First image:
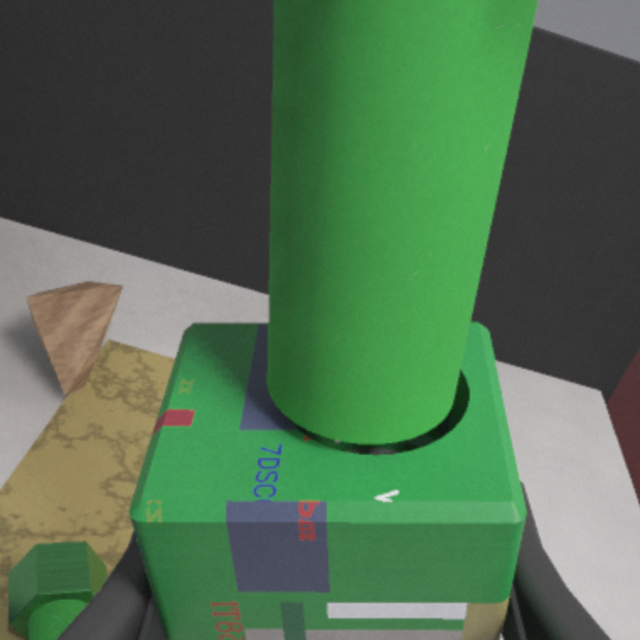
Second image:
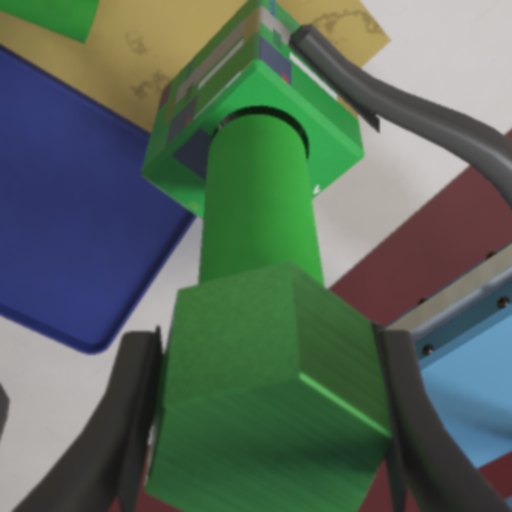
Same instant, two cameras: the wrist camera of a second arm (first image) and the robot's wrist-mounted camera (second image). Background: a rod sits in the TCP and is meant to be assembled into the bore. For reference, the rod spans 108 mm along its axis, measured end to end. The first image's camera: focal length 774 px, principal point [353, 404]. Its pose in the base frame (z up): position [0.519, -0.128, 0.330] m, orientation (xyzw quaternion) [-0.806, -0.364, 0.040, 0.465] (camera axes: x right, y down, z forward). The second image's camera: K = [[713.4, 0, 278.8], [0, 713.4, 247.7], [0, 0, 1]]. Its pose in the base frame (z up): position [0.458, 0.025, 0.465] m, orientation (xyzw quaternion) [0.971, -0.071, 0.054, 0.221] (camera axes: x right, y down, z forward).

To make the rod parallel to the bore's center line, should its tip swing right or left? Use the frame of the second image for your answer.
Right
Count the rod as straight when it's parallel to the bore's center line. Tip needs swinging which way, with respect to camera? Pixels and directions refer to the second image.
Toward the camera.
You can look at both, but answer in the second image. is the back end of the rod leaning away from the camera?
no
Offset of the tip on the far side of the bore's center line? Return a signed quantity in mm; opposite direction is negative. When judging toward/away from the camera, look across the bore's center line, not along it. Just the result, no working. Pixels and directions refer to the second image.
2
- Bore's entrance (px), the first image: [374, 388]
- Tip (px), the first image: [361, 381]
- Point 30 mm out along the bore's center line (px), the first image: [377, 208]
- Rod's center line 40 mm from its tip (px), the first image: [391, 113]
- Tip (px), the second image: [257, 159]
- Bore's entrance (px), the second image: [260, 149]
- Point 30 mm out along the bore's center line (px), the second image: [257, 212]
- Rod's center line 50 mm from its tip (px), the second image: [260, 261]
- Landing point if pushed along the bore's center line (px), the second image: [257, 155]
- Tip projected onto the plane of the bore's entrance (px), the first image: [361, 392]
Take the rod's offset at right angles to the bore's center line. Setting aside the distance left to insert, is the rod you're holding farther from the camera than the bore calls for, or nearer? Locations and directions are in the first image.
Nearer
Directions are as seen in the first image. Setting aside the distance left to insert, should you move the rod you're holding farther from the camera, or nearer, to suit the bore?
Farther
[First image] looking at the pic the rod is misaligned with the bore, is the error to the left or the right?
to the left
